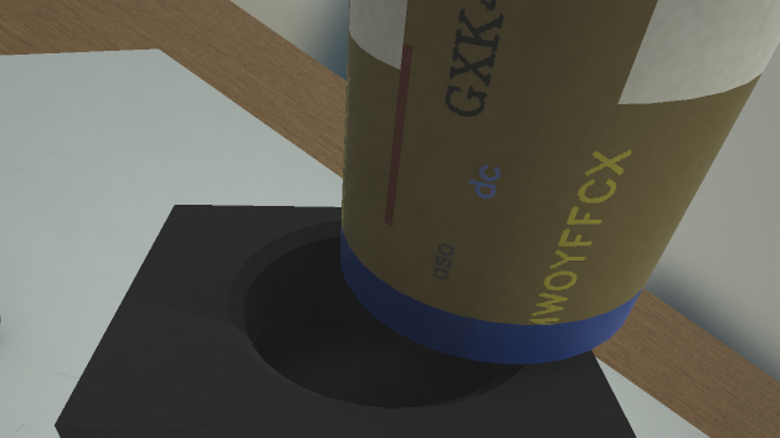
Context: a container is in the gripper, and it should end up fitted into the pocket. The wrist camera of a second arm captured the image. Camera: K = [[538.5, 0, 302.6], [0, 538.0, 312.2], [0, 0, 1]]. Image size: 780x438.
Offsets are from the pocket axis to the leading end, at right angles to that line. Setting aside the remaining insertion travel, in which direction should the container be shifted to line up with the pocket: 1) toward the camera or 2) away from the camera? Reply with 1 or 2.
1
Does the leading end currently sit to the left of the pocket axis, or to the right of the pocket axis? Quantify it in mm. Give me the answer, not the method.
Right, 13 mm
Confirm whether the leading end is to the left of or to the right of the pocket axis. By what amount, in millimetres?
Right, 13 mm
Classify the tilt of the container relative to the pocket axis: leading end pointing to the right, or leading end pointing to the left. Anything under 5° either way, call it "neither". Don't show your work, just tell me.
neither
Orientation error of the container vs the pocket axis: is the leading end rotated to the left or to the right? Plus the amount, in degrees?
Left, 1.4°
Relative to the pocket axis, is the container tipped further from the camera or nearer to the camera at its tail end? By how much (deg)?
Nearer, 4.5°
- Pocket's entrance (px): (380, 292)
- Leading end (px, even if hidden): (476, 270)
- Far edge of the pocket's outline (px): (398, 225)
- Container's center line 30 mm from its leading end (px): (536, 44)
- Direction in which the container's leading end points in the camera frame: [0.02, 0.73, 0.69]
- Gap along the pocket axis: 3 mm
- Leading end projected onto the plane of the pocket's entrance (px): (472, 287)
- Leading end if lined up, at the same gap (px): (382, 275)
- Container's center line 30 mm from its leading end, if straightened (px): (527, 37)
